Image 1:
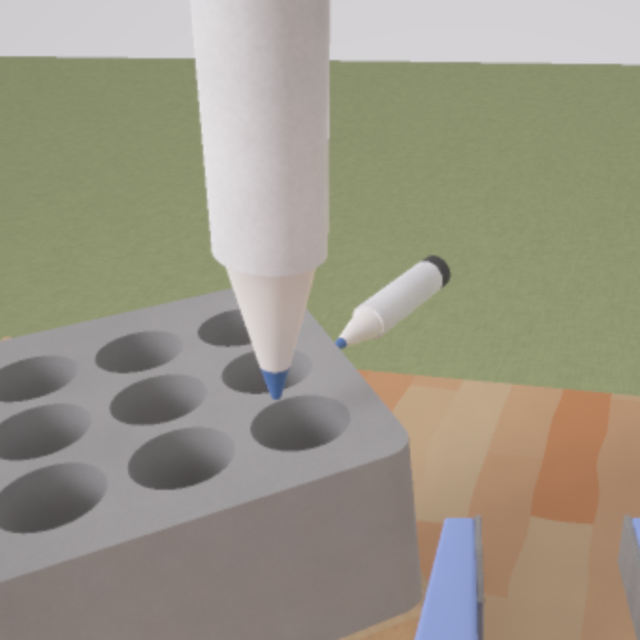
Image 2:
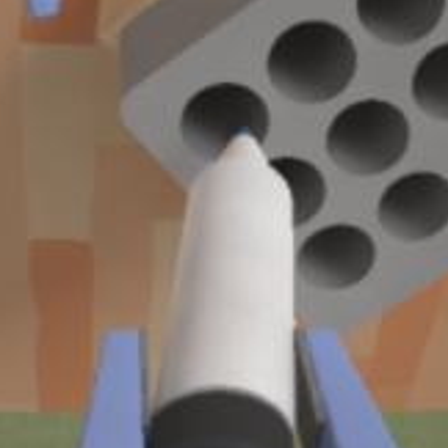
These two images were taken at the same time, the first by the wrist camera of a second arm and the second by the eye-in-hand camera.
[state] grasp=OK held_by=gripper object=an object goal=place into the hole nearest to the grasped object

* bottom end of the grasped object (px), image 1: (276, 396)
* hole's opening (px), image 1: (300, 421)
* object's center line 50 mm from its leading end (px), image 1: (266, 131)
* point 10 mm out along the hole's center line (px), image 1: (292, 378)
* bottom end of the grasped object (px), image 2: (244, 131)
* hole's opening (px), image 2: (225, 123)
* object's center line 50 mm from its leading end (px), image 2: (235, 264)
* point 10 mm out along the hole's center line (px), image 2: (229, 144)
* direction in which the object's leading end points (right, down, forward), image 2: [0.15, -0.55, 0.82]
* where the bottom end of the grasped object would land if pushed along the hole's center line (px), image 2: (240, 117)
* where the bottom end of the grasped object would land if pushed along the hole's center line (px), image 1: (281, 424)
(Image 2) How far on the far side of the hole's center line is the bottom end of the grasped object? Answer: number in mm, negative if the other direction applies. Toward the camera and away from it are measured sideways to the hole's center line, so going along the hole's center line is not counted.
-0.4
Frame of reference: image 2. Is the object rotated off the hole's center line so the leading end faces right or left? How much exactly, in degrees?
right, 8°
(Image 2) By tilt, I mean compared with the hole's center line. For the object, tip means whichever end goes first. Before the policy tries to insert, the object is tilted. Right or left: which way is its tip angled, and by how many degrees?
Right, 8 degrees
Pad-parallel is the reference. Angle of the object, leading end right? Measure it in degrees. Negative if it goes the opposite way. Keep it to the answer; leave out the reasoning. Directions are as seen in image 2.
9
